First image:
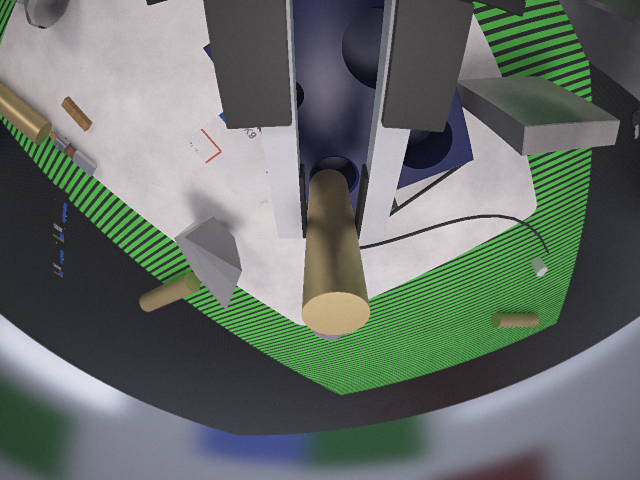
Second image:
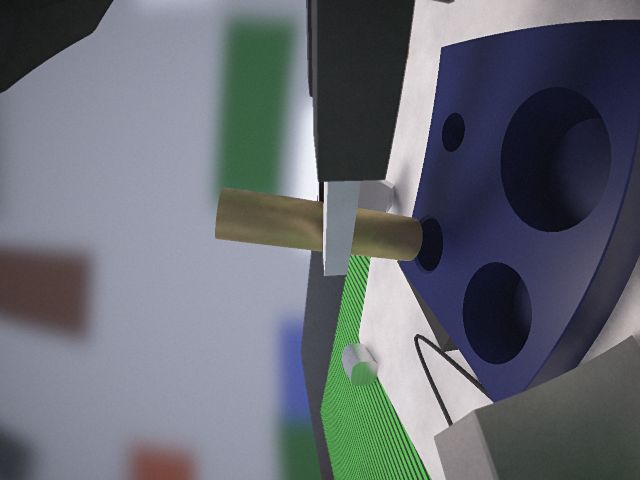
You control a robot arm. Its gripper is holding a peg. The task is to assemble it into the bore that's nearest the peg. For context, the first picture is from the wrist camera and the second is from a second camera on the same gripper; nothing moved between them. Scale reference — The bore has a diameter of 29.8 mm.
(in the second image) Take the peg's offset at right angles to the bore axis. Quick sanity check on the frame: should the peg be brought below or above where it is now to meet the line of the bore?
Below
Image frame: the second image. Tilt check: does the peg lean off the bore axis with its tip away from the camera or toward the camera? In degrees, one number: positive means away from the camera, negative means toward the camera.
5
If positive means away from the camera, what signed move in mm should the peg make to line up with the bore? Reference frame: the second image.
-3.8 mm
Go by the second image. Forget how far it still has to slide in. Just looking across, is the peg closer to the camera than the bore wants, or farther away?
farther away
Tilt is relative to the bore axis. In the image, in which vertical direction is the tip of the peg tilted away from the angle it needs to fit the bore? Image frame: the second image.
Down
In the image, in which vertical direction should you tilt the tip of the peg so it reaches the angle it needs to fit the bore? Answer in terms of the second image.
Up
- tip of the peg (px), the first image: (328, 186)
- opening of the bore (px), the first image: (334, 177)
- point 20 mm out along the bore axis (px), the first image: (336, 194)
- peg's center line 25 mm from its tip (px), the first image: (329, 206)
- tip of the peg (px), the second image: (410, 239)
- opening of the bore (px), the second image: (426, 244)
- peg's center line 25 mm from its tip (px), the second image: (370, 233)
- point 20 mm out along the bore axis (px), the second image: (395, 243)
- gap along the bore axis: 9.0 mm
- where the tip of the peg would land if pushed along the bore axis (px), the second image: (423, 240)
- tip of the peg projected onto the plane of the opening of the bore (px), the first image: (327, 179)
